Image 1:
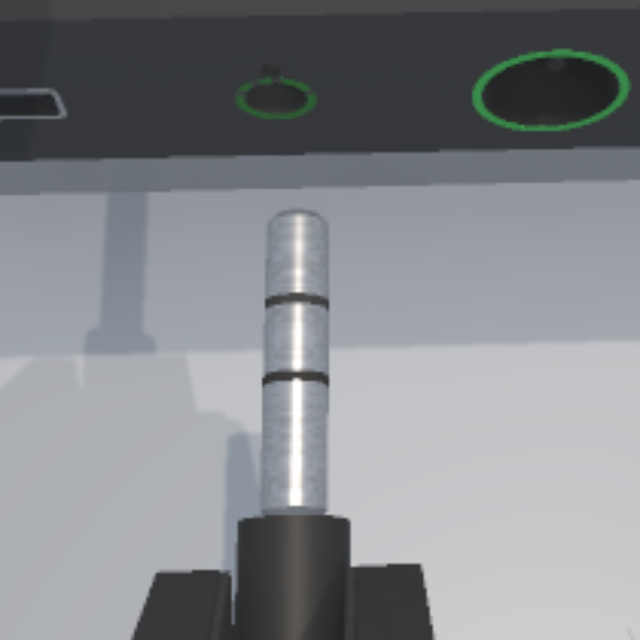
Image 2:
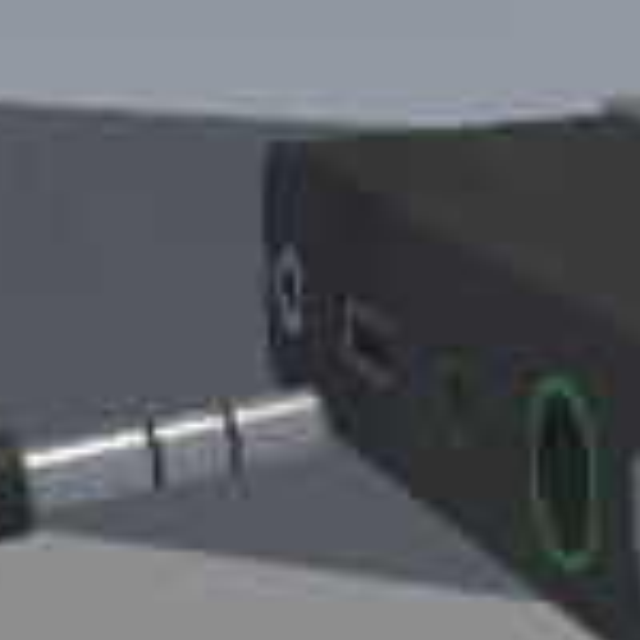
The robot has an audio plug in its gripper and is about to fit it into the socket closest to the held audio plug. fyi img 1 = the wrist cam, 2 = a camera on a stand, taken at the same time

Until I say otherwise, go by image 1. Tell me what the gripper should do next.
Tilt the audio plug's tail end 6° toward the camera, pivoting on its tip. Move the audio plug 2.6 mm left and 0.8 mm away from the camera. Then guide it straight in.
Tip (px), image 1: (298, 216)
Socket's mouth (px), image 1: (276, 98)
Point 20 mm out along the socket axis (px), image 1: (271, 270)
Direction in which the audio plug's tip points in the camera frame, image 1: [-0.03, -0.91, 0.41]
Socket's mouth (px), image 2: (458, 404)
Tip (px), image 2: (322, 418)
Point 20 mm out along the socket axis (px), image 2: (258, 424)
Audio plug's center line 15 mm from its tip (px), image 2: (170, 450)
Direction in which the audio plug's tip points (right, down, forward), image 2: [0.97, -0.21, 0.13]
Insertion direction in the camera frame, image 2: [0.98, -0.11, 0.16]
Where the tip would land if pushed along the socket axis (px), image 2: (467, 403)
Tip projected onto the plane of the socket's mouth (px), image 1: (300, 95)
